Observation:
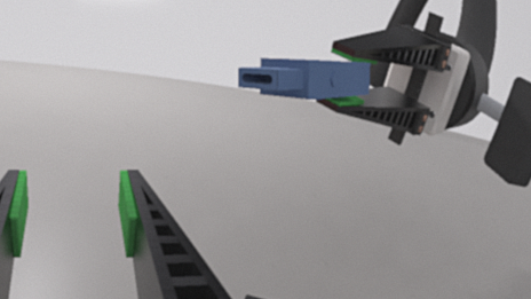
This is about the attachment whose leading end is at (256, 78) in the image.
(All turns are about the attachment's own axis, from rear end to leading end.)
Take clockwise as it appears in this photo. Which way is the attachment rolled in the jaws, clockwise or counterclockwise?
Counterclockwise

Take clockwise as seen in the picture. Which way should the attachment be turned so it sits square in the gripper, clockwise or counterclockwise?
Clockwise

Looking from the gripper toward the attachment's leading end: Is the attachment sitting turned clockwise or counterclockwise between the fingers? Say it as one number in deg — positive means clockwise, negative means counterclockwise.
18

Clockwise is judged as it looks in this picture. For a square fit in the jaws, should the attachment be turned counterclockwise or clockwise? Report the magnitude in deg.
18° clockwise
